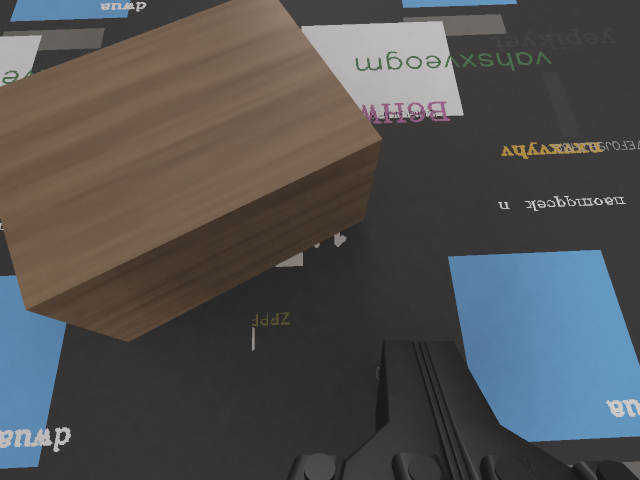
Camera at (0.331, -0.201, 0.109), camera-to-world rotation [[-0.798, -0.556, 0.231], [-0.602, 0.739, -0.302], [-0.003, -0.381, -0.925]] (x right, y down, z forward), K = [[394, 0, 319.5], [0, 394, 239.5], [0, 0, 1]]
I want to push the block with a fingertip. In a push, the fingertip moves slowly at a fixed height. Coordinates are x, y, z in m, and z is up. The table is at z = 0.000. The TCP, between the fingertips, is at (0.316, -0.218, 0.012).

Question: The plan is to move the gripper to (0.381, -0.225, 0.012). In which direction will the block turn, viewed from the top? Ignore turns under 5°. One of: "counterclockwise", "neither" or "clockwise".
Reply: neither

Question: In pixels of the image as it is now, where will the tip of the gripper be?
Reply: (228, 209)

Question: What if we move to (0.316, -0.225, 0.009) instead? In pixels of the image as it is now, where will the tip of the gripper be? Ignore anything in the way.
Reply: (426, 355)

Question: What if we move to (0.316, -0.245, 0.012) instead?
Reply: (470, 288)
